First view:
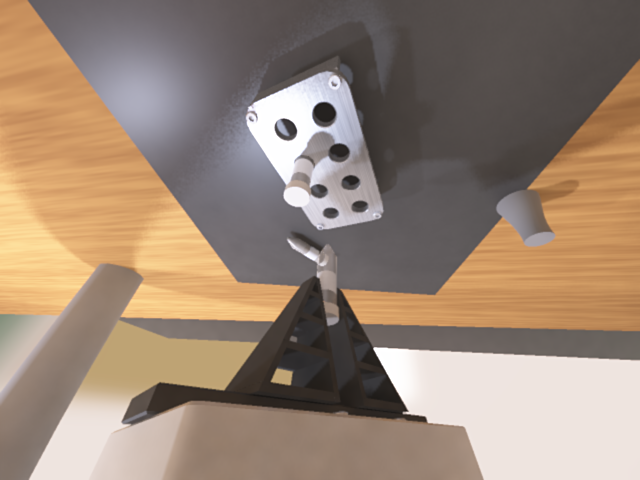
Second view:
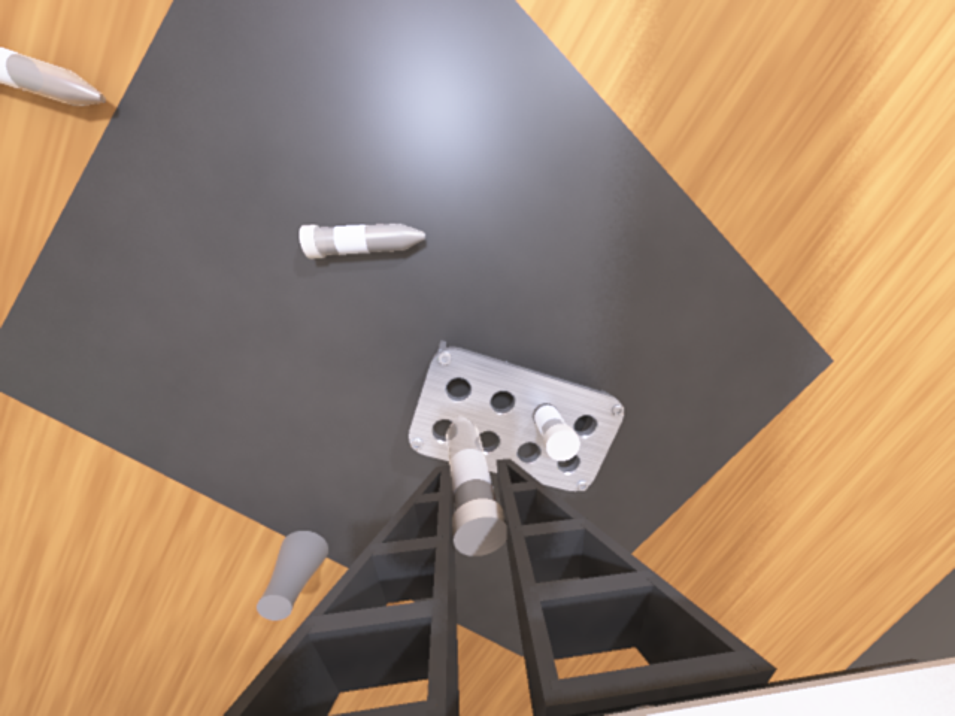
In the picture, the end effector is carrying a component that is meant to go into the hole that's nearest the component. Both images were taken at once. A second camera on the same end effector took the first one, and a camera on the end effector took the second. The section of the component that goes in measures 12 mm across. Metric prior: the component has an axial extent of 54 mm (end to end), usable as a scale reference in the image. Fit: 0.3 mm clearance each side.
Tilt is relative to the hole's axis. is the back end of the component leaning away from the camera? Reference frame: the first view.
no
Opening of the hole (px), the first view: (330, 213)
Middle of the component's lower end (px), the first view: (327, 245)
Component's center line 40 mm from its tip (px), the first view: (325, 296)
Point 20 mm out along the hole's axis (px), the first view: (329, 233)
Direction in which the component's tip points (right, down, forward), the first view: [0.03, -0.69, 0.73]
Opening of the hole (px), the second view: (458, 389)
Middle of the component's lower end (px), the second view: (459, 418)
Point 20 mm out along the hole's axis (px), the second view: (459, 407)
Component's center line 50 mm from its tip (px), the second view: (479, 524)
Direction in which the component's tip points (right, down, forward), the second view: [-0.18, -0.41, 0.90]
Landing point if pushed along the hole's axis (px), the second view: (458, 389)
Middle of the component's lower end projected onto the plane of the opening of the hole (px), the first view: (330, 213)
